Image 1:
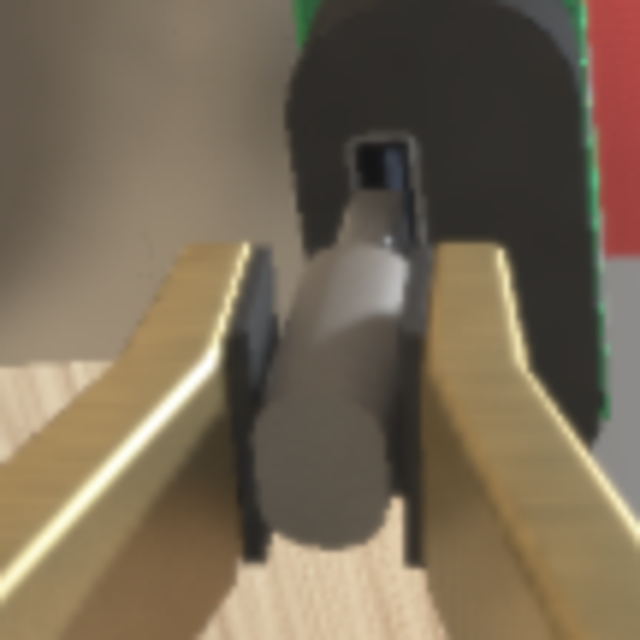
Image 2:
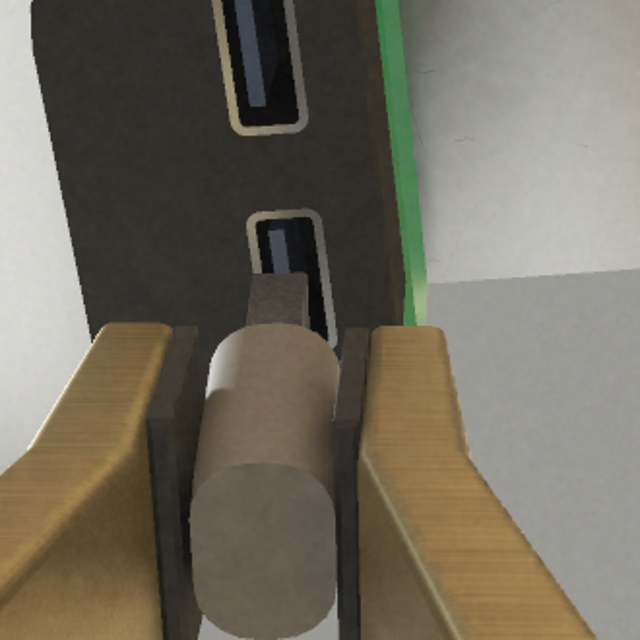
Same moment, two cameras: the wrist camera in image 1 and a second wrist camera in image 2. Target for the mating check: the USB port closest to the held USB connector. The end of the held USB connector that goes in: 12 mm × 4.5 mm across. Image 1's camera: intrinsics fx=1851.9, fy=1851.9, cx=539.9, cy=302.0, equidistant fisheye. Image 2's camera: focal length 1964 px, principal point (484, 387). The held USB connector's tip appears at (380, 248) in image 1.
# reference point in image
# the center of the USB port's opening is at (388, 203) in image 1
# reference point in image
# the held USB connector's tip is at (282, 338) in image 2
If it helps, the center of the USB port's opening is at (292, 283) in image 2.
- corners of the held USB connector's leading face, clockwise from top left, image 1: (352, 186), (403, 188), (407, 307), (357, 306)
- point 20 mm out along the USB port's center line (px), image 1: (370, 301)
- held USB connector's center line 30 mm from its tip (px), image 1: (329, 441)
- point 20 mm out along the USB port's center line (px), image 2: (271, 398)
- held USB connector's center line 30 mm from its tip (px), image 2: (266, 522)
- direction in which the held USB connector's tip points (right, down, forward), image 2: [-0.06, -0.45, 0.89]
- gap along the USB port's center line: 9.9 mm
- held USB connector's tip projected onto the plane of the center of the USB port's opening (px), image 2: (292, 284)
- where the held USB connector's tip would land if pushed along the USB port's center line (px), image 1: (388, 202)
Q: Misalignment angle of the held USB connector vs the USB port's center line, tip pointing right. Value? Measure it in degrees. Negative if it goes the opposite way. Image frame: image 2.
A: -2
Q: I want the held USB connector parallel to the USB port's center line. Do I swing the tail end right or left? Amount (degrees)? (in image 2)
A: left, 2 degrees
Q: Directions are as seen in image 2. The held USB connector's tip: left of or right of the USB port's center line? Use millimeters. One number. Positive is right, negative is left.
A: 0.0
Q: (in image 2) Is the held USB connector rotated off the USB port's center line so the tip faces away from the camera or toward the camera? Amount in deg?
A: away, 4 degrees
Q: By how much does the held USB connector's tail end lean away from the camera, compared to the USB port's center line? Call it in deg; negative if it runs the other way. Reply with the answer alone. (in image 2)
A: -4
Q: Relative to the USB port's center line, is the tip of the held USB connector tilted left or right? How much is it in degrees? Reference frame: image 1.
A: right, 2 degrees
